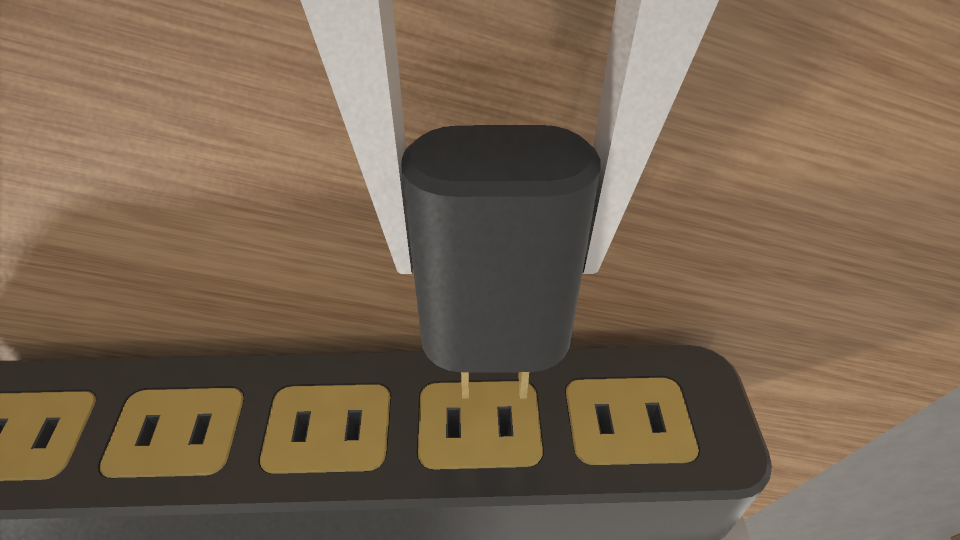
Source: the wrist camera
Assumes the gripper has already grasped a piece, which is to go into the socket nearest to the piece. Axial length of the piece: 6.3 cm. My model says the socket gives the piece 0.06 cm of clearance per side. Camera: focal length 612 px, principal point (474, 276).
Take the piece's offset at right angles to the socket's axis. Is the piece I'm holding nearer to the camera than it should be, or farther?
It's nearer than it should be.
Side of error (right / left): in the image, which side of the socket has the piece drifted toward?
Right
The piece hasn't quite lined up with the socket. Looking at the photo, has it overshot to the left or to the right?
It has overshot to the right.
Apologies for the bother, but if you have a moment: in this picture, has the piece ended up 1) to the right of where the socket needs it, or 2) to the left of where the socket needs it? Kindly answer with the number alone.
1
